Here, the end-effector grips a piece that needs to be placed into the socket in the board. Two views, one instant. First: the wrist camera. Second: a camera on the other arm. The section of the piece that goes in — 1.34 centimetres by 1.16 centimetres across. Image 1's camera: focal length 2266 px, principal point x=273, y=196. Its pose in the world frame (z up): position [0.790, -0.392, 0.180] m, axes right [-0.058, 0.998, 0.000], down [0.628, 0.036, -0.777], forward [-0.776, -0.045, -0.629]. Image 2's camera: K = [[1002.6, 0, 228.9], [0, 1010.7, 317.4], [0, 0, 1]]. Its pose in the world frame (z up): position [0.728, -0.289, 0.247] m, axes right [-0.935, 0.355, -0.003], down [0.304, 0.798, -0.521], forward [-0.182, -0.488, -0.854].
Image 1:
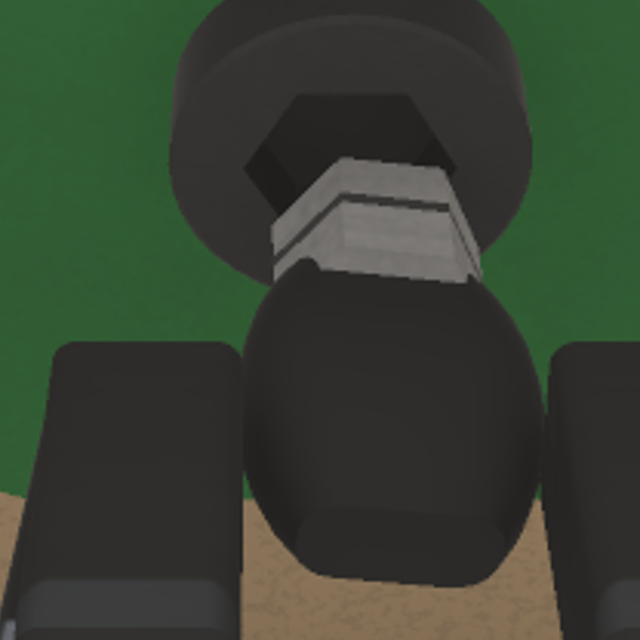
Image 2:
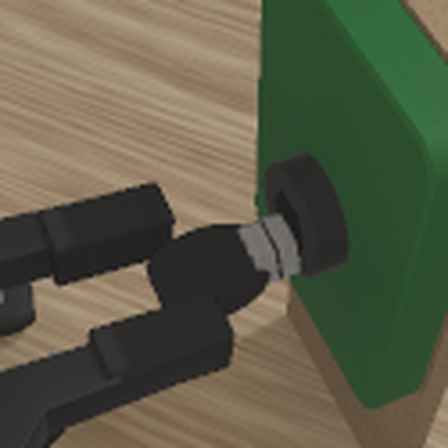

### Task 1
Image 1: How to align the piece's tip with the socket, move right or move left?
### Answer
Left
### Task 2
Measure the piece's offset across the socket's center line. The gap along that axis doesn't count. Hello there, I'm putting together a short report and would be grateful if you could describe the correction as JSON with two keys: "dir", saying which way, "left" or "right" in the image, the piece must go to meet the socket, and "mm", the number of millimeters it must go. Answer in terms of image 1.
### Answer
{"dir": "left", "mm": 1.4}
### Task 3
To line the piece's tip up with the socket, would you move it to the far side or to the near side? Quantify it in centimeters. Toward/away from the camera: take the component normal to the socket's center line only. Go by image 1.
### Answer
Near side, 0.41 cm
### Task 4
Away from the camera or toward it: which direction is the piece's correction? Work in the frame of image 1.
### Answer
Toward the camera.
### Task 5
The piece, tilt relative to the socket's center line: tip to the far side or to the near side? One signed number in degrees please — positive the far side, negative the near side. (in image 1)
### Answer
0
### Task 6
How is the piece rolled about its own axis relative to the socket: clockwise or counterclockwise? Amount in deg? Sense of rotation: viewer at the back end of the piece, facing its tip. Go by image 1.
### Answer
Clockwise, 8°
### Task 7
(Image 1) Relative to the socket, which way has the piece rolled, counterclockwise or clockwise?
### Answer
Clockwise
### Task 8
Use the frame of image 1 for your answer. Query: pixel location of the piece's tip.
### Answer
x=375, y=229
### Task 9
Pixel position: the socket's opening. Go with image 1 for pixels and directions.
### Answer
x=350, y=168
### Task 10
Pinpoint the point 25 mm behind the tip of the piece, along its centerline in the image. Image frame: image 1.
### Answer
x=397, y=518
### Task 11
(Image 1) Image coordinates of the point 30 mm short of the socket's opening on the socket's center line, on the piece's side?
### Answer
x=365, y=517
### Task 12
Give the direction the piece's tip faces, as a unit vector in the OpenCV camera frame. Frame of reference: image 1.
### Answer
[-0.02, -0.63, 0.77]
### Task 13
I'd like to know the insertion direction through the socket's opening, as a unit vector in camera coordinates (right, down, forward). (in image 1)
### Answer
[0.00, -0.63, 0.78]
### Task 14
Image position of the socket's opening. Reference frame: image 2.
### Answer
x=288, y=221
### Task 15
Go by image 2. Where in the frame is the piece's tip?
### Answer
x=285, y=242
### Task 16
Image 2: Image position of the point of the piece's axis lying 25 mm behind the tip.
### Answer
x=168, y=289
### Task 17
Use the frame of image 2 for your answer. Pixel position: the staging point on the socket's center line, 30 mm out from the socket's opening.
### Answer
x=143, y=275
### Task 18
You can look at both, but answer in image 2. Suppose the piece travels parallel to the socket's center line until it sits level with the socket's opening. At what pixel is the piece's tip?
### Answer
x=291, y=240
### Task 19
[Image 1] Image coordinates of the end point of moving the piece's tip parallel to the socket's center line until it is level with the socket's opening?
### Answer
x=374, y=217
